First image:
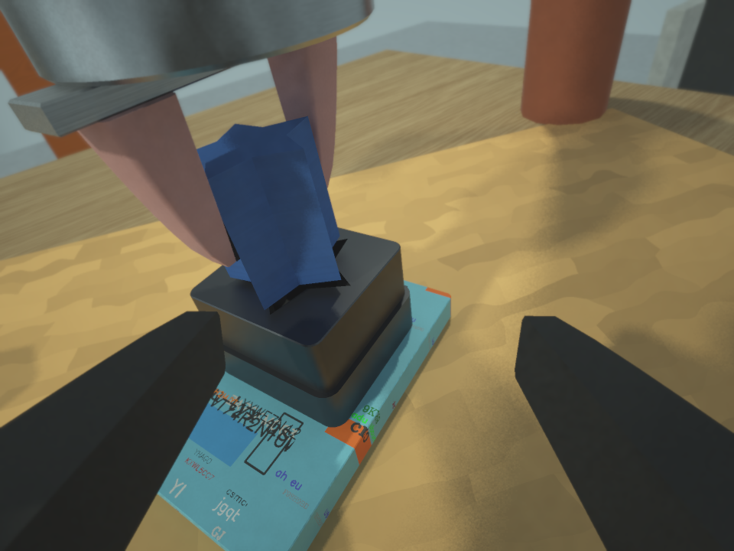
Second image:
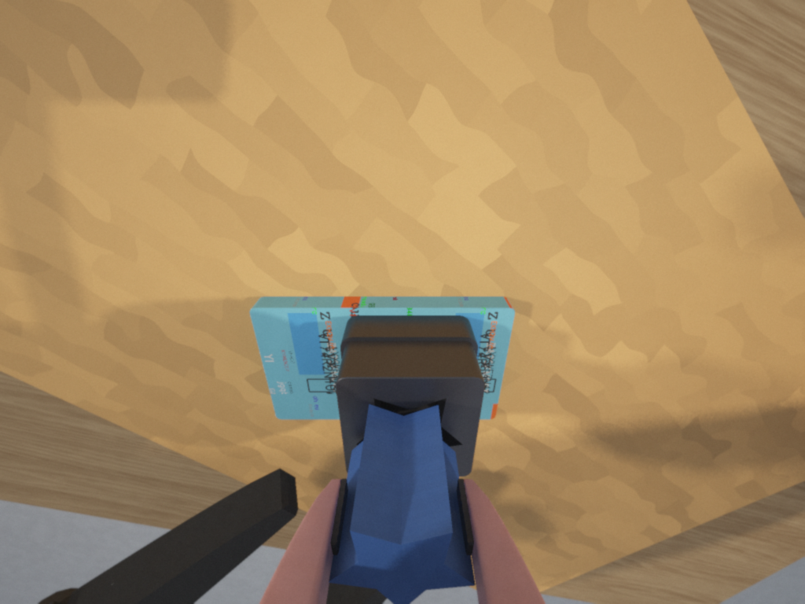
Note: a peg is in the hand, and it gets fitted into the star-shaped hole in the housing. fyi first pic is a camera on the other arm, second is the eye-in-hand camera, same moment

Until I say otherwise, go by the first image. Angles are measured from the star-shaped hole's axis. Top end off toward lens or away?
away
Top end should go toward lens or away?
toward
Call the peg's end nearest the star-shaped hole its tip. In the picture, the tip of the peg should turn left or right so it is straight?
left
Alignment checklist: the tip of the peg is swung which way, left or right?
right
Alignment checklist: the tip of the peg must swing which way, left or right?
left
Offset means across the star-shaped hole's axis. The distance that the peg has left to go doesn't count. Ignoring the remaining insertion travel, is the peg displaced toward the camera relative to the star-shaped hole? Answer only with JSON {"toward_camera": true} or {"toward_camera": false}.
{"toward_camera": true}
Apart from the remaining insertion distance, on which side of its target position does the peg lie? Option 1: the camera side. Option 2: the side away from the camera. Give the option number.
1
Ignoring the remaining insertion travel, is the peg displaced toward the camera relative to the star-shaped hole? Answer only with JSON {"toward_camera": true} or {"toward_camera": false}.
{"toward_camera": true}
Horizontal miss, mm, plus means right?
-1.8 mm
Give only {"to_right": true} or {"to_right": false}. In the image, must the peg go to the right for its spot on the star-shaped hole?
{"to_right": true}
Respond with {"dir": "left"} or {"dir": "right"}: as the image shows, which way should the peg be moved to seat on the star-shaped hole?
{"dir": "right"}
